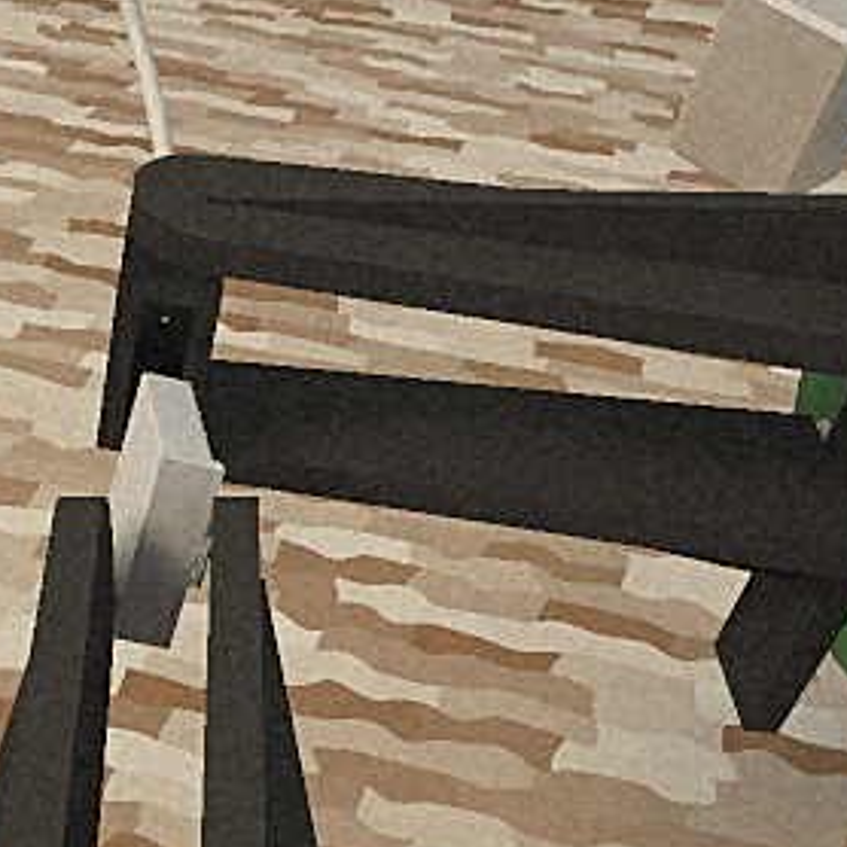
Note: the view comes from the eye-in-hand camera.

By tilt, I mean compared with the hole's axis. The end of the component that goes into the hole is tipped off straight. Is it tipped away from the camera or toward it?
away
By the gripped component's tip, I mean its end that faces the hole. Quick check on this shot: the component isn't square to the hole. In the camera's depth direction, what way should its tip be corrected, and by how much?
Toward the camera, 16°
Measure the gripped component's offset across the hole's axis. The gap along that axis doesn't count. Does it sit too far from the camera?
Yes.
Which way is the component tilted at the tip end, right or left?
Left
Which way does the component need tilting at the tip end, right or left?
Right
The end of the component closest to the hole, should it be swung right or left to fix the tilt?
It should be swung right.
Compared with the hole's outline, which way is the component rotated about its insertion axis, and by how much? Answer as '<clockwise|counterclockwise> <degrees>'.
clockwise 8
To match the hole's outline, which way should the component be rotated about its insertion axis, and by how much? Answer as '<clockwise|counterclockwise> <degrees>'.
counterclockwise 8
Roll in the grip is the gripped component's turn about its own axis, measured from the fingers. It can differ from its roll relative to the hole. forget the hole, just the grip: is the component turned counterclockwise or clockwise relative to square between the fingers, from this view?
clockwise
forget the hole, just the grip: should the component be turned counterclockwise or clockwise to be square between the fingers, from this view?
counterclockwise
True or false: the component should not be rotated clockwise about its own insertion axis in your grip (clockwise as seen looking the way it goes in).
True
